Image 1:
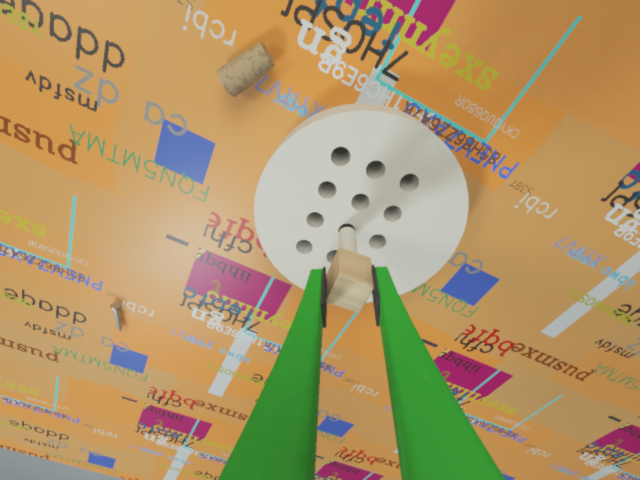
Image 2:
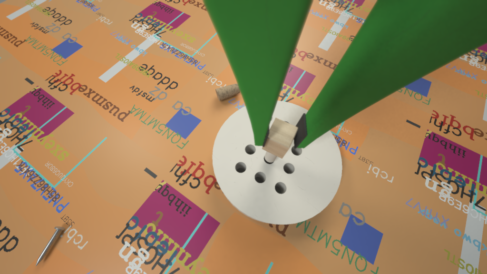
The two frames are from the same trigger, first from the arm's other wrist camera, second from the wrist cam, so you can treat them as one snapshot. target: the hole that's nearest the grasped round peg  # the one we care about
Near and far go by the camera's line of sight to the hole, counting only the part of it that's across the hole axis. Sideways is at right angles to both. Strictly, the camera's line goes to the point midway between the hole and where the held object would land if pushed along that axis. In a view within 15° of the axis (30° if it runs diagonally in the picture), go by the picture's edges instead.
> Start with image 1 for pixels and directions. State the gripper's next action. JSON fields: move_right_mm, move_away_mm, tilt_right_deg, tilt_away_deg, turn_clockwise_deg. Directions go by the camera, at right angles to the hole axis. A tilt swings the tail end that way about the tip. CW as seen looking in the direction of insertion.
{"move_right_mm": -0.1, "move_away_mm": 0.1, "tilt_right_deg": 0, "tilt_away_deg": 0, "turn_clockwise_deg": 0}
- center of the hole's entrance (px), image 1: (346, 231)
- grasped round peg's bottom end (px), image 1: (347, 234)
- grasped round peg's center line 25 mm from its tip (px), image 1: (348, 260)
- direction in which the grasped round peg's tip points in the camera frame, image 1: [0.05, -0.51, 0.86]
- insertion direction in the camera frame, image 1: [0.05, -0.51, 0.86]
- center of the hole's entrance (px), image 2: (269, 158)
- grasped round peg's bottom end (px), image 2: (270, 157)
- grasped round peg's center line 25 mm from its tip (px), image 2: (275, 146)
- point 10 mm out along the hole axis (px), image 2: (271, 155)
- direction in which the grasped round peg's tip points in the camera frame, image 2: [-0.01, 0.40, 0.92]
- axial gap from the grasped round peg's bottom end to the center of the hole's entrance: 4 mm
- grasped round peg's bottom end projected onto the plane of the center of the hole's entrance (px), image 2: (269, 158)
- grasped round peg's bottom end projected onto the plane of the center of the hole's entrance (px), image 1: (346, 230)
